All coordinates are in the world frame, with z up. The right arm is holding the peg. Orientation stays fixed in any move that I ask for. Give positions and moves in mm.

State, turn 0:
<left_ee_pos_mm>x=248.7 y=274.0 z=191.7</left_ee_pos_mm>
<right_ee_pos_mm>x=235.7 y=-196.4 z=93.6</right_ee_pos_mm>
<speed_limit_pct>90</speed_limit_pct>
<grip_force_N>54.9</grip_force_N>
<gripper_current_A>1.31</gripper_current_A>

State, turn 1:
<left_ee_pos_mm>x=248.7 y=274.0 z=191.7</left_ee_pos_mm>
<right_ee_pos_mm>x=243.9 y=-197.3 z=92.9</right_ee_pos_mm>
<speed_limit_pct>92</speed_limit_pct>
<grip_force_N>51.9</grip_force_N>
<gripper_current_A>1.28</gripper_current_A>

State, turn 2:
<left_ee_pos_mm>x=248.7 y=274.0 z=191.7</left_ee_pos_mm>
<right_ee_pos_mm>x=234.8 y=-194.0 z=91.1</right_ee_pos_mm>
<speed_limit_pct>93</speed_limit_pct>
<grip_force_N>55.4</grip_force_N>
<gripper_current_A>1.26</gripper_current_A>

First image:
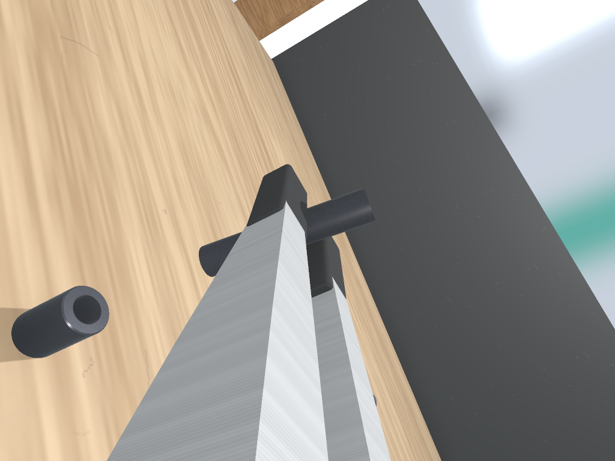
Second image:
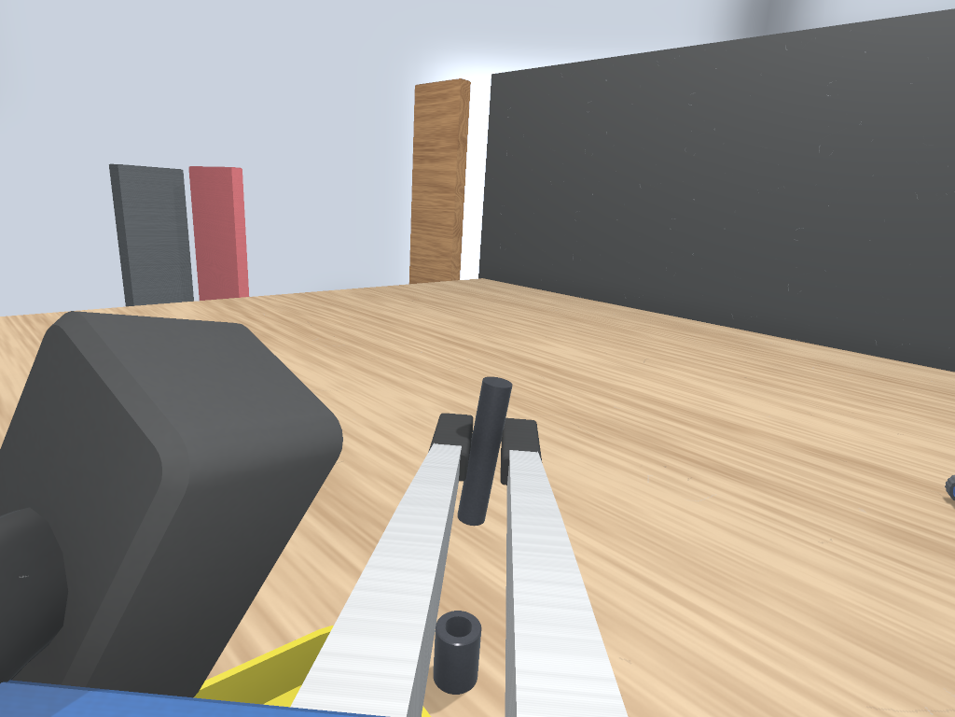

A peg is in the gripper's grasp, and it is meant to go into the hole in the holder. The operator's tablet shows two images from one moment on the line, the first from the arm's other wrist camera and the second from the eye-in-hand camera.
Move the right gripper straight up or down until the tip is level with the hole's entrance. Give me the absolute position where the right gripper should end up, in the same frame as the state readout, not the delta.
x=234.8 y=-194.0 z=47.6
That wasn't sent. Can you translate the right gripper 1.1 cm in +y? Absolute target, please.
x=234.8 y=-183.0 z=91.1
